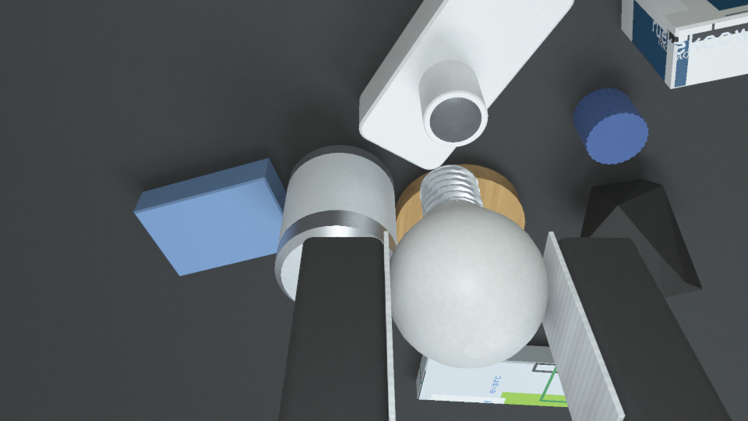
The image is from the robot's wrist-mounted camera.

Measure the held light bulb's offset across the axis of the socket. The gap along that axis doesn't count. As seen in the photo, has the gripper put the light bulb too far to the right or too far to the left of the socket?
It has put it too far to the left.
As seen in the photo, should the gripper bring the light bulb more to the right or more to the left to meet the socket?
It should bring it more to the right.
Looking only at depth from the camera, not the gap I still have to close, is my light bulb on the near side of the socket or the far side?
It's on the near side.
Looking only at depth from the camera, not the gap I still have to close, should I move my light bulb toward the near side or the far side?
Toward the far side.
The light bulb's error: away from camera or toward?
Toward the camera.
